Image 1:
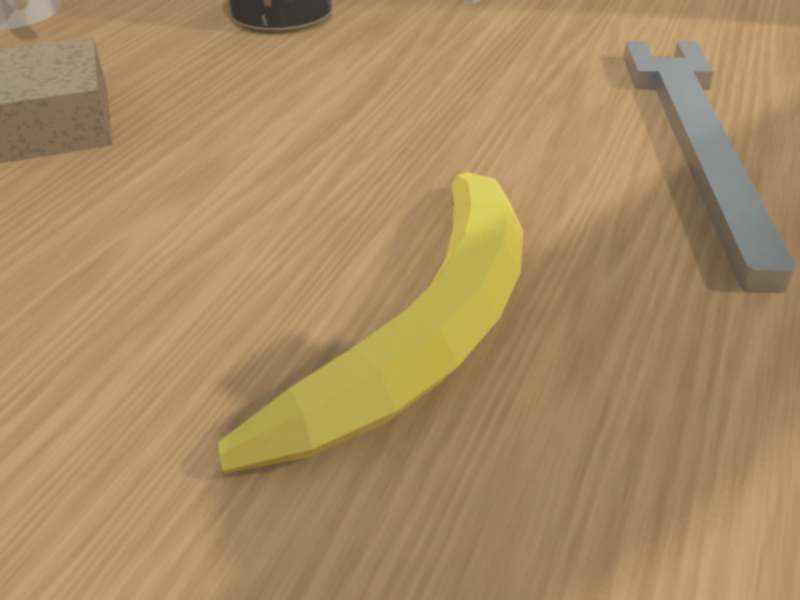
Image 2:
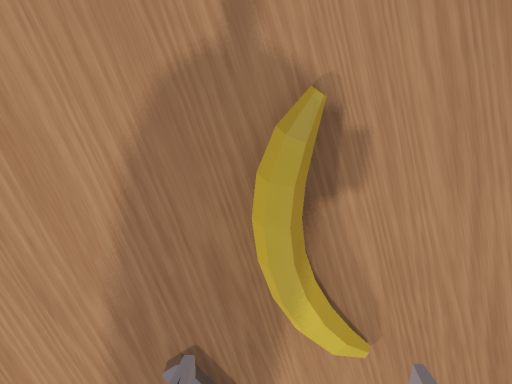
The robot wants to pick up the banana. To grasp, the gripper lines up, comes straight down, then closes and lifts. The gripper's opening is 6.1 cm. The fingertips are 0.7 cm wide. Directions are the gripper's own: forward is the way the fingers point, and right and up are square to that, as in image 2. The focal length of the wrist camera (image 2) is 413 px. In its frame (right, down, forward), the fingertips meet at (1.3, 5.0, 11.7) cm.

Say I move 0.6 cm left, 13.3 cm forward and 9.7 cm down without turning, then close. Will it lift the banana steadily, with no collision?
No.

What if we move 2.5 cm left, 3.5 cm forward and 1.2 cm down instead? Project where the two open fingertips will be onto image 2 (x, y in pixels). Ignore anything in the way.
(147, 316) and (310, 322)

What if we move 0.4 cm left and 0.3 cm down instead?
(180, 371) and (393, 380)

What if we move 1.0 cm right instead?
(229, 366) and (446, 374)
